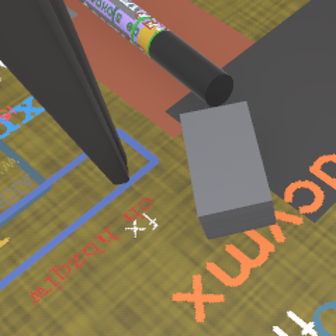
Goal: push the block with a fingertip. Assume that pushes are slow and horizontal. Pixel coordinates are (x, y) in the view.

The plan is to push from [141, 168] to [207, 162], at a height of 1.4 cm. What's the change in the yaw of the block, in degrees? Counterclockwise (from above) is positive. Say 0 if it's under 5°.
0
